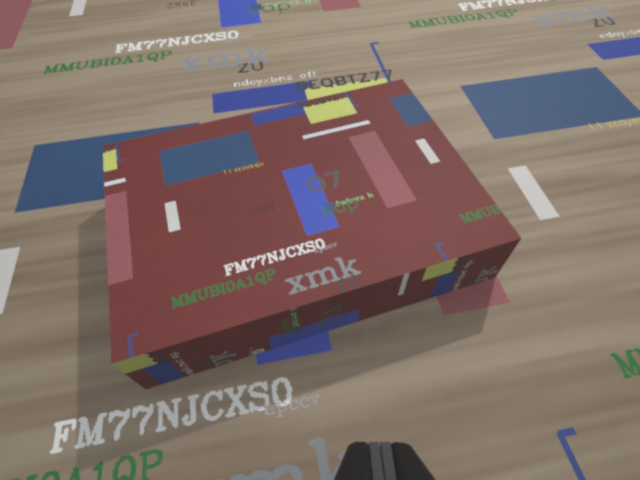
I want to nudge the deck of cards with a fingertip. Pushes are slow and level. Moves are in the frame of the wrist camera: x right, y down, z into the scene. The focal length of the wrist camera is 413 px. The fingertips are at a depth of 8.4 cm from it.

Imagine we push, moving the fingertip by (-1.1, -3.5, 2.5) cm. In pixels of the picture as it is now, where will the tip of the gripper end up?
(323, 267)

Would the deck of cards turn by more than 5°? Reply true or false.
false
